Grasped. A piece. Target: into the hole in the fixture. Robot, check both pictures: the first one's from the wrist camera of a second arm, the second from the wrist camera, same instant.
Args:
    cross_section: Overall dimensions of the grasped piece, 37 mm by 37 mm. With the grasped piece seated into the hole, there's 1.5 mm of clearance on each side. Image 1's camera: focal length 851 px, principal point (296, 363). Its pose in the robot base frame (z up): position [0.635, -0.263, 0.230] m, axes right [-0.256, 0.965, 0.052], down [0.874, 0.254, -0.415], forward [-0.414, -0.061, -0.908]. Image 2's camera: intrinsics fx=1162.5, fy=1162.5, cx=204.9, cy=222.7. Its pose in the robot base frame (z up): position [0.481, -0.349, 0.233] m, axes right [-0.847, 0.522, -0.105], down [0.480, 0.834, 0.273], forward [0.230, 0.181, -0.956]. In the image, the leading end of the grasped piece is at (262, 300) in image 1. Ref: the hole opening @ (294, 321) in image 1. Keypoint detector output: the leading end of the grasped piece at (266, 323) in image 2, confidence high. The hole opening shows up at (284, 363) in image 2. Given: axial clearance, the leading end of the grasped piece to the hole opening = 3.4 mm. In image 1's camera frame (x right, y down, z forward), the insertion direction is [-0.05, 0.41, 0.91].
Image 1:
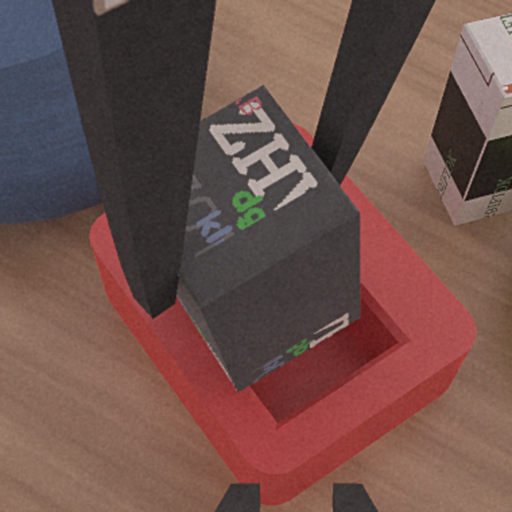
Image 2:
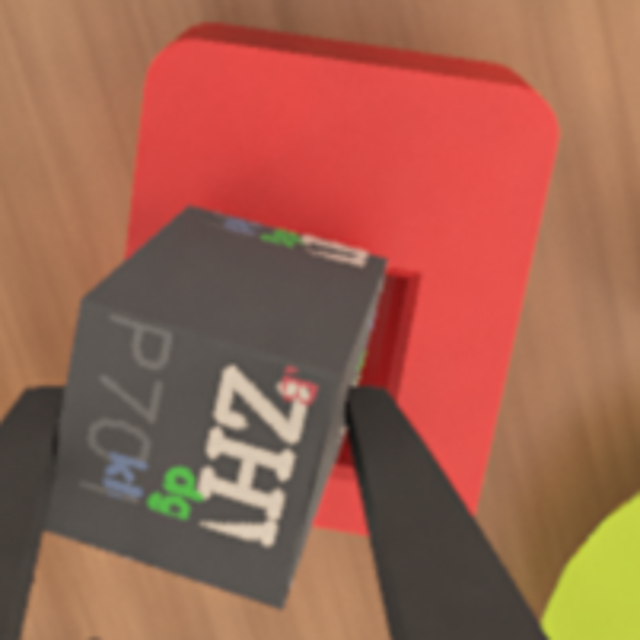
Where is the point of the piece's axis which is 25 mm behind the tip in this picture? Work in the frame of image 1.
(251, 258)

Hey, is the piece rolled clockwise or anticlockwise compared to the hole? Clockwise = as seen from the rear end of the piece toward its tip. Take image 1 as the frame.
clockwise

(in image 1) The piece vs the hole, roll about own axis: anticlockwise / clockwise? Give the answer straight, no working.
clockwise

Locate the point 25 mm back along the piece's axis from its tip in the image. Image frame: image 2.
(234, 374)

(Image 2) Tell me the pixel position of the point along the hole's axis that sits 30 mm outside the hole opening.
(276, 435)

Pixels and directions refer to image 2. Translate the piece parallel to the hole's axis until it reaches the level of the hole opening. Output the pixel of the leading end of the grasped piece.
(267, 317)

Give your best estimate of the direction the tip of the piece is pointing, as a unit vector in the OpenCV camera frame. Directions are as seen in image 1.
[0.07, 0.33, 0.94]

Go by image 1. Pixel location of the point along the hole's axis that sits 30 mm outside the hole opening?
(301, 262)

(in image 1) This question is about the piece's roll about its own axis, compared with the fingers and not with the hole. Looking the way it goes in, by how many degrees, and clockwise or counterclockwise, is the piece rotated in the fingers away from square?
It's rotated 12° clockwise away from square.

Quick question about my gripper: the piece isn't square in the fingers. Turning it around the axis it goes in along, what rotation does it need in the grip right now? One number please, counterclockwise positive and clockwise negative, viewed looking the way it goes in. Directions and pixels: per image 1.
12°

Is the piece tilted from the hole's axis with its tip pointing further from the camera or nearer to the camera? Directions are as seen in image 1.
further

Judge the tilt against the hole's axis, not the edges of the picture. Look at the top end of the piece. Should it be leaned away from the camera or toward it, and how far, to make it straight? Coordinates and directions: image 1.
Away from the camera, 6 degrees

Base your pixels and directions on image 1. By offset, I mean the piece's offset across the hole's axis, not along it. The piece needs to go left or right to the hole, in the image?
Right

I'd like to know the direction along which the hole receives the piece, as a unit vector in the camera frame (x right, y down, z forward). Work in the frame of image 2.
[0.11, -0.27, 0.96]

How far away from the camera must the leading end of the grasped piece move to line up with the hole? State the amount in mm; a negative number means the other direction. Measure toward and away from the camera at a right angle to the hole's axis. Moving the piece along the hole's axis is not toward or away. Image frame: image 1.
-3.8

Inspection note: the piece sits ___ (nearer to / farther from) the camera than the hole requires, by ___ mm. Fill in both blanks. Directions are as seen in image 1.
Farther from, 3.8 mm

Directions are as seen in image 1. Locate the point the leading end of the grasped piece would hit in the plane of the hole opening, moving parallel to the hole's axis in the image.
(262, 306)

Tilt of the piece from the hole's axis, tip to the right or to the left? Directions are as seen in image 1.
right

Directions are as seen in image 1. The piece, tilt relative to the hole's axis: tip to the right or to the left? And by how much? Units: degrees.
7° right

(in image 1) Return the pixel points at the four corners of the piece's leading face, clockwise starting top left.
(171, 283), (284, 217), (356, 317), (239, 389)
